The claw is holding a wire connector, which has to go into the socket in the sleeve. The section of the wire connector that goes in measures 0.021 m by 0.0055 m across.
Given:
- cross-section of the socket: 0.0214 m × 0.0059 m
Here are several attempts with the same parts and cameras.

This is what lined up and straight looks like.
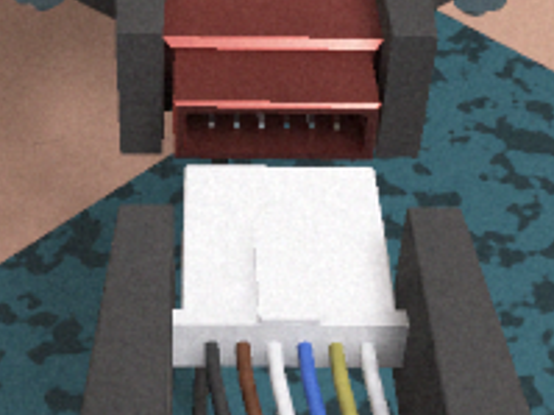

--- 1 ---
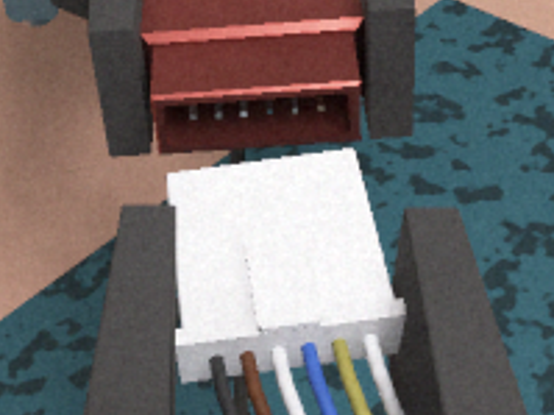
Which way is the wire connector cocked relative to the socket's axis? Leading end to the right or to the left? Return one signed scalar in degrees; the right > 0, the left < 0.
-5
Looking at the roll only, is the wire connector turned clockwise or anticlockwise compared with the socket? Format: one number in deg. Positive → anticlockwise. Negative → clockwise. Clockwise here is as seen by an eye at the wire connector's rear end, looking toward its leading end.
1
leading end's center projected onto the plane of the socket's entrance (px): (259, 134)
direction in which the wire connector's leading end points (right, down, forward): [-0.10, -0.69, 0.71]
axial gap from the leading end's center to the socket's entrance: 7.9 mm

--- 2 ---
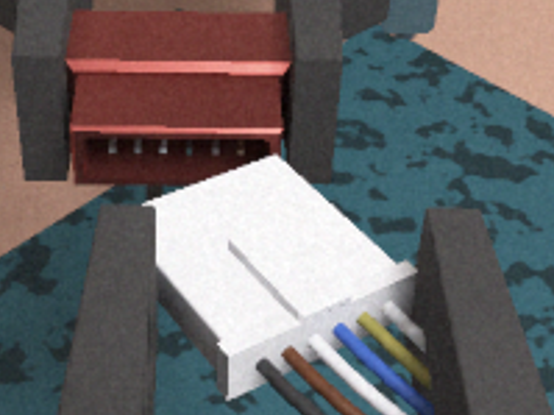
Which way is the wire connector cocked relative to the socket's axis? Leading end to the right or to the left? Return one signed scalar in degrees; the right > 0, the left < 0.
-32
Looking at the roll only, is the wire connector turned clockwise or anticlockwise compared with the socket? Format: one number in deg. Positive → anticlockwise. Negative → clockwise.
0
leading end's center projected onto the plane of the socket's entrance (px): (197, 164)
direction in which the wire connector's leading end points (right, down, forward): [-0.52, -0.52, 0.67]
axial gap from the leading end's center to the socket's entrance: 6.5 mm

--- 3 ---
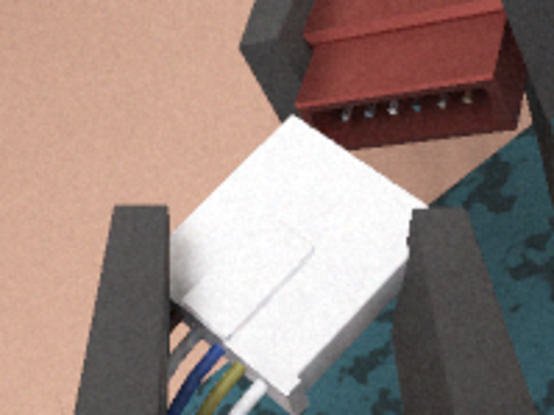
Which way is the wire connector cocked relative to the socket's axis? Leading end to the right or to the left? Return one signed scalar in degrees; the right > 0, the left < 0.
26
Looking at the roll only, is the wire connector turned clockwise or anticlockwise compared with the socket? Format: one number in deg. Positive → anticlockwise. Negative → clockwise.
-22
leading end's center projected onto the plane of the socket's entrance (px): (390, 98)
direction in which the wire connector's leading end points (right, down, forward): [0.69, -0.68, 0.26]
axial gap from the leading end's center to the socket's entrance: 12.1 mm

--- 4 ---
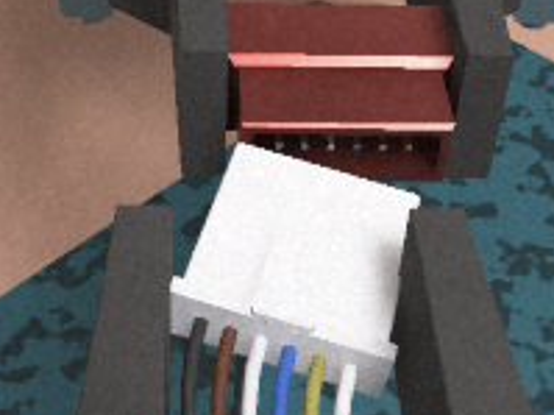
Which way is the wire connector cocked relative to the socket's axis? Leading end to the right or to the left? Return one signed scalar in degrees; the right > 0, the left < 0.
15
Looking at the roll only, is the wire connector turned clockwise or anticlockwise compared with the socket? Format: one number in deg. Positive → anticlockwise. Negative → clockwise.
-8
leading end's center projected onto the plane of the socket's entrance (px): (320, 160)
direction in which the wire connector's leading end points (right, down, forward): [0.26, -0.64, 0.72]
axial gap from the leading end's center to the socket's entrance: 4.4 mm

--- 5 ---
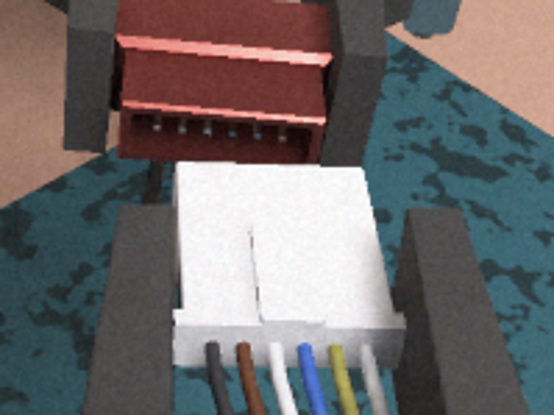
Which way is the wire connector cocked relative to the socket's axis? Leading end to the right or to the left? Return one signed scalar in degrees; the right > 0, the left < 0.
-3
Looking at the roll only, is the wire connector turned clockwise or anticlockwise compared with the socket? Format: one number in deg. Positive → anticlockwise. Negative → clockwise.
1
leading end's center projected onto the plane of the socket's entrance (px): (264, 134)
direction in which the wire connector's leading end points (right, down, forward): [-0.05, -0.66, 0.75]
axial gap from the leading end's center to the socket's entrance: 8.6 mm

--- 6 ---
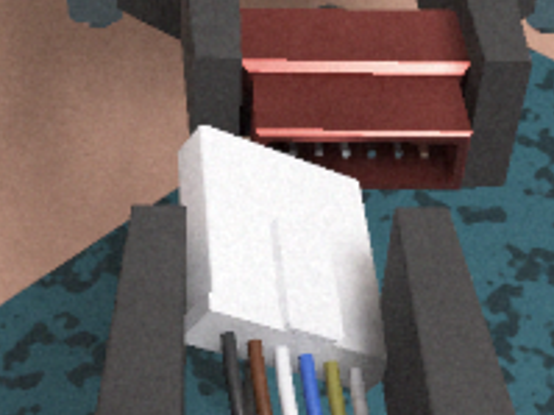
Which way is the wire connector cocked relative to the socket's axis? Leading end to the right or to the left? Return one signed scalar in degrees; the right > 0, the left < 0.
-2
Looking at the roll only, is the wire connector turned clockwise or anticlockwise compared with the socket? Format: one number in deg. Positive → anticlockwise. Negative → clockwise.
-30
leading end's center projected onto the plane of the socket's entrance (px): (269, 156)
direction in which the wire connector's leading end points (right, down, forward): [-0.06, -0.76, 0.65]
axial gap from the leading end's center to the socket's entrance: 1.8 mm

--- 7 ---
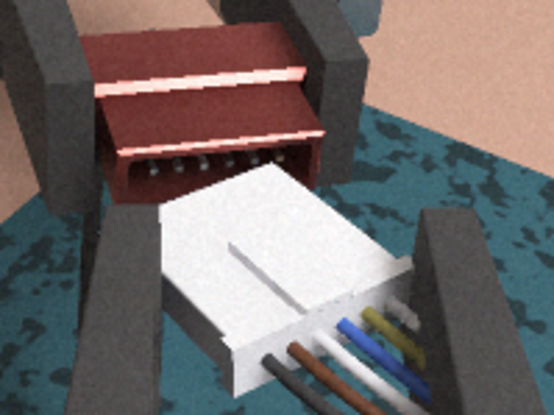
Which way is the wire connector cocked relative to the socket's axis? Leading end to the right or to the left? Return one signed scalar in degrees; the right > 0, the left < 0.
-19
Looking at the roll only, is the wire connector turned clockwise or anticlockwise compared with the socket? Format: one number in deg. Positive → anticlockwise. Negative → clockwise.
3
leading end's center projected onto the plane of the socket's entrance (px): (188, 190)
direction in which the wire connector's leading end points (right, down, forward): [-0.55, -0.46, 0.70]
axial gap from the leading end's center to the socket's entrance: 3.7 mm
